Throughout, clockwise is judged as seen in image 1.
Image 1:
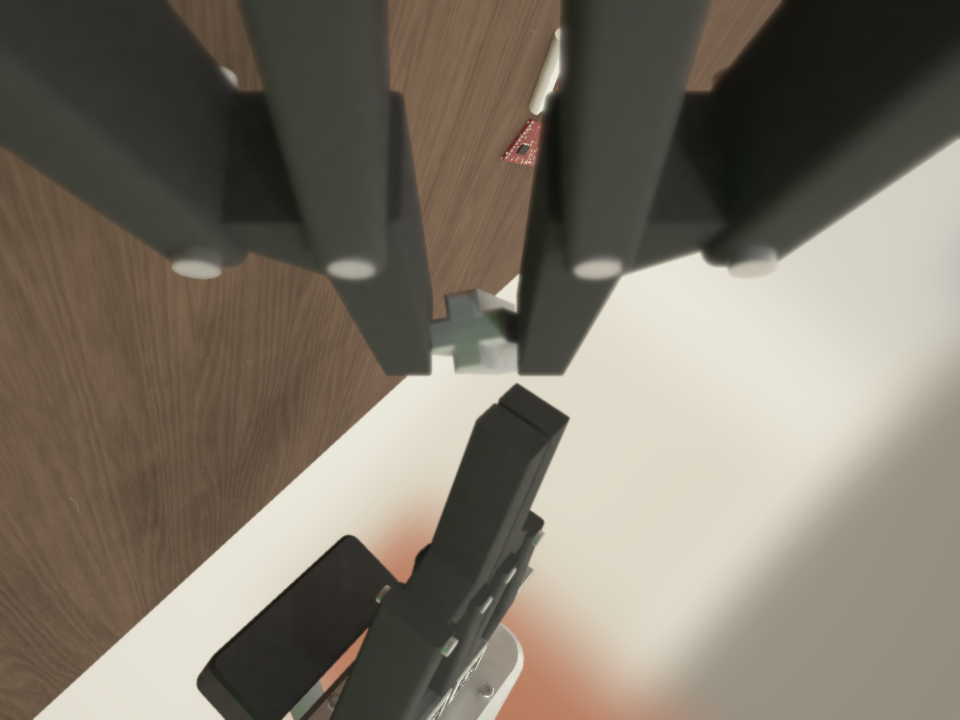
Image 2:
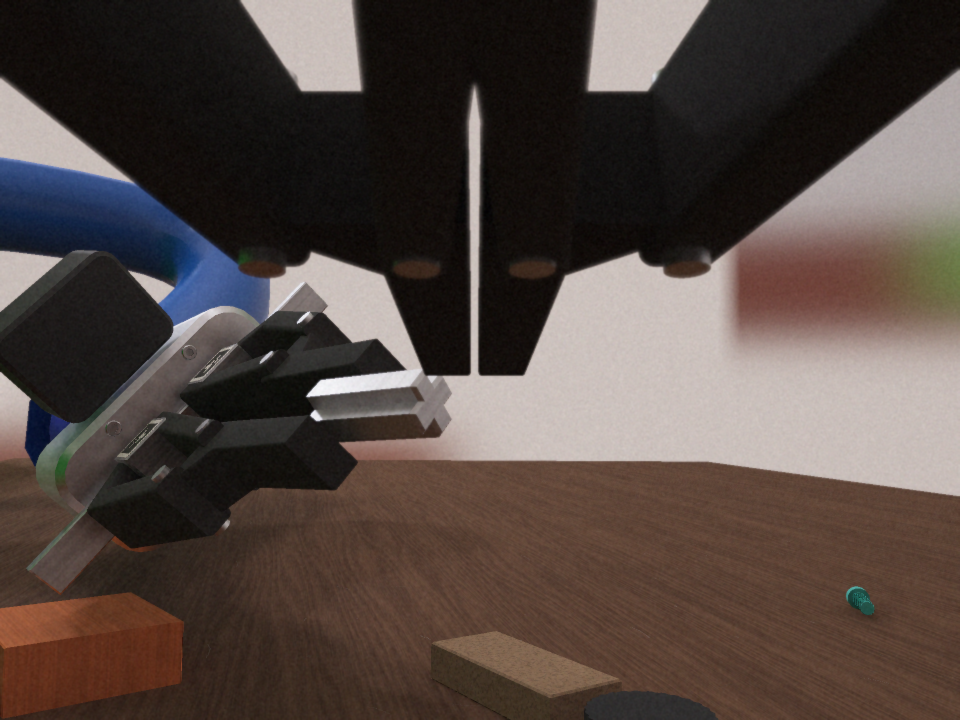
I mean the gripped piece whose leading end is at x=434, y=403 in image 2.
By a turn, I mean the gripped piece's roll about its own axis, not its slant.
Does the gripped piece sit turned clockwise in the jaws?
no
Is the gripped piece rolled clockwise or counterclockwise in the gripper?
counterclockwise
